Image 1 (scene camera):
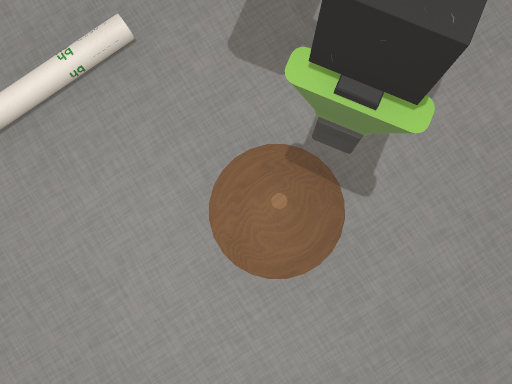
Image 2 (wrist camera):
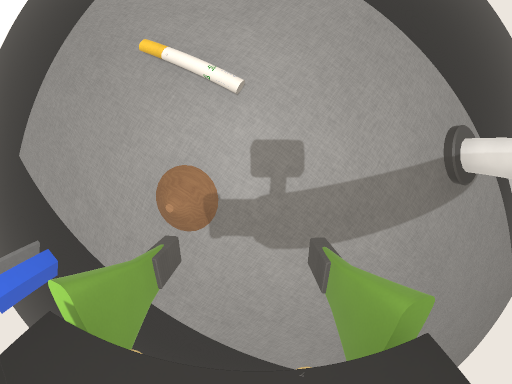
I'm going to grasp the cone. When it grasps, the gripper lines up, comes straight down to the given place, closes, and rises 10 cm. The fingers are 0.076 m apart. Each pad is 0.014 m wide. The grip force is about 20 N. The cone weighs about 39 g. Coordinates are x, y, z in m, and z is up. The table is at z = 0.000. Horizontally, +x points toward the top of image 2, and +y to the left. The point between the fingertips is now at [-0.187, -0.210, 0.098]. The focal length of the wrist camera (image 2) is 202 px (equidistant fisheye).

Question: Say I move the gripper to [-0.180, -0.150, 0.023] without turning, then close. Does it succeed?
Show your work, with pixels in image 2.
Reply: Open fingertips: [151, 207] and [224, 209]
Their height above the table: 0.023 m
Way in: clear.
The fingers overlap it by 0.019 m from their tips.
They meet a corner or a slope.
That's too steep for friction to hold.
Answer: No

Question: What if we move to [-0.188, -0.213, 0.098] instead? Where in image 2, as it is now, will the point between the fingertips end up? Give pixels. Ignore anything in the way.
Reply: [247, 254]

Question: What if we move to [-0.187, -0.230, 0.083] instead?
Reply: [275, 242]

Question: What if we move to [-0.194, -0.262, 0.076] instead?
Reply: [319, 246]
